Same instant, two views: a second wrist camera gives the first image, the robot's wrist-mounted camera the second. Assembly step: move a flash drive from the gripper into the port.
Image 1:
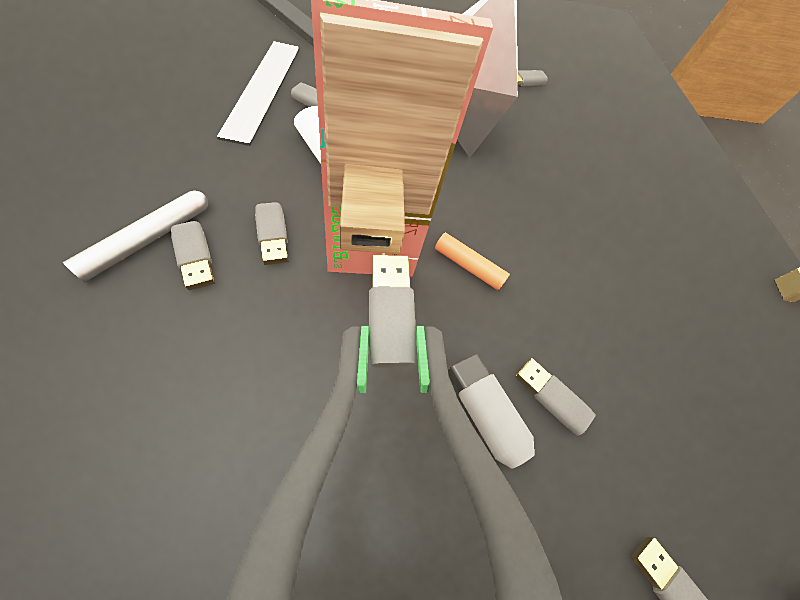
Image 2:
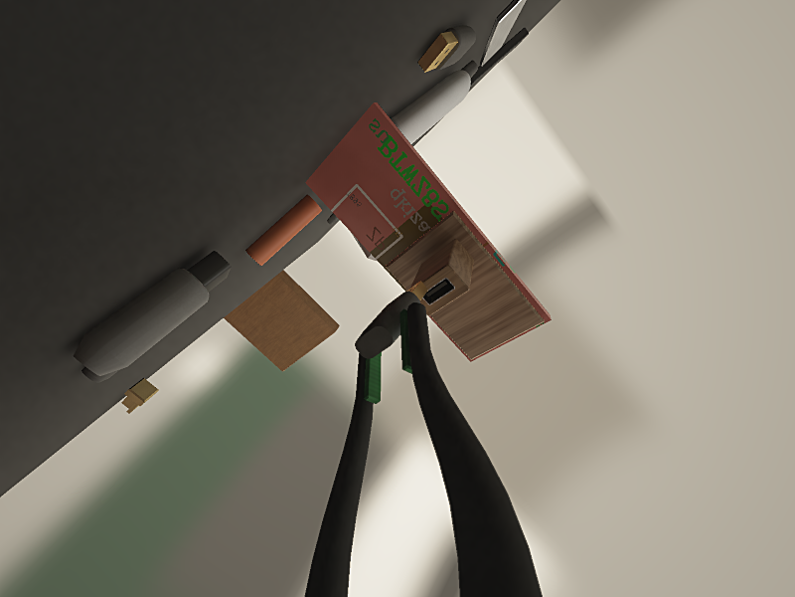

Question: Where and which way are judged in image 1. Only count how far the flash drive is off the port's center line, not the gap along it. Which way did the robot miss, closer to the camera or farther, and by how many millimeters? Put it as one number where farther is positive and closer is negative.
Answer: +6.3 mm
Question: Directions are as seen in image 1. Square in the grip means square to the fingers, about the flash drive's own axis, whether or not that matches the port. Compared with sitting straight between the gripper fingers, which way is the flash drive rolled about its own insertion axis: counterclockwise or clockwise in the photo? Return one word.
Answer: clockwise
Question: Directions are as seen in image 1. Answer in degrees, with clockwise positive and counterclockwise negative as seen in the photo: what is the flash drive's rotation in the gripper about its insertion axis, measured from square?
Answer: +5°
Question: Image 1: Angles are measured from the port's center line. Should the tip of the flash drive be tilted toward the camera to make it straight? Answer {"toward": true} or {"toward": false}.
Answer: {"toward": false}
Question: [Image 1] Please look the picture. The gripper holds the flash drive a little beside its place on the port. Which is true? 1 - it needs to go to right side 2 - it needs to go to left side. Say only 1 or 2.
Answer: 2
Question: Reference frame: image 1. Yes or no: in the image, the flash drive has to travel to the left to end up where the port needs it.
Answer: Yes
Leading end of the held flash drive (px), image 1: [390, 258]
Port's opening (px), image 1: [371, 240]
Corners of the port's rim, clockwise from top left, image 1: [352, 234], [391, 237], [389, 246], [352, 244]
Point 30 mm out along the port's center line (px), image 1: [369, 323]
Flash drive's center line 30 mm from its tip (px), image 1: [392, 343]
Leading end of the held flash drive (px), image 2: [413, 293]
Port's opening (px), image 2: [437, 291]
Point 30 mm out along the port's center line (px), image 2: [423, 337]
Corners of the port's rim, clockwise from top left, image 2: [421, 295], [446, 278], [454, 287], [429, 304]
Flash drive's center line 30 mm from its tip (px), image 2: [382, 331]
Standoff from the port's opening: 2.4 mm
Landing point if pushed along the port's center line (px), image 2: [414, 290]
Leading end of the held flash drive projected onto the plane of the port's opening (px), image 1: [390, 252]
